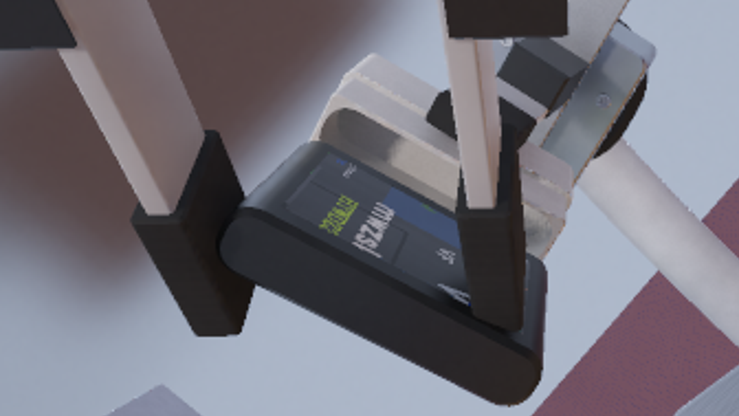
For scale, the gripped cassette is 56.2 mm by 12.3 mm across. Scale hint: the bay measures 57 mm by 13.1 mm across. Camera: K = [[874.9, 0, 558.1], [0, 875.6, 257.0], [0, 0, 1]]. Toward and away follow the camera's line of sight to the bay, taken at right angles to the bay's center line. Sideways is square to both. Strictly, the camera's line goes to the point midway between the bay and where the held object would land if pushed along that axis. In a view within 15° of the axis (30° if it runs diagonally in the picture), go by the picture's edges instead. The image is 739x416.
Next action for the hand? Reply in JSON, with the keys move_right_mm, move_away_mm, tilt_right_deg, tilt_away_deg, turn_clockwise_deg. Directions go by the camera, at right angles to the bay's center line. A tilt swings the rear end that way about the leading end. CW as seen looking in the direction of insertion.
{"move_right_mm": -0.2, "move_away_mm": 0.0, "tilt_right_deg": 0, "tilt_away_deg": 0, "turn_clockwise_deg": 0}
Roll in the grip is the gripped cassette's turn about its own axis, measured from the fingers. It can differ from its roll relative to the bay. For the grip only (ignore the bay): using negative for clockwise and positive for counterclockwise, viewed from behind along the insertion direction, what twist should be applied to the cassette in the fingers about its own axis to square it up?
32°
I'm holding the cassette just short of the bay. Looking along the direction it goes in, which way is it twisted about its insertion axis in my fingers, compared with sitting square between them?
Clockwise
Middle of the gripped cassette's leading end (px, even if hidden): [421, 224]
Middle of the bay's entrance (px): [437, 187]
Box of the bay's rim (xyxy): [311, 99, 560, 268]
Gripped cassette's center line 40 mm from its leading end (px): [382, 313]
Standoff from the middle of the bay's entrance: 23.9 mm
